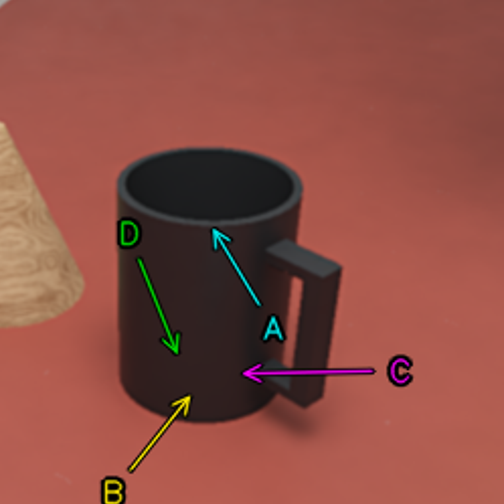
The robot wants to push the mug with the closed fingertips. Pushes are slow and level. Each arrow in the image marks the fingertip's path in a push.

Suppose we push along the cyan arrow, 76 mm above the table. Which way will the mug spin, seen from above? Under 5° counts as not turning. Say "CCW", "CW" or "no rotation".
no rotation
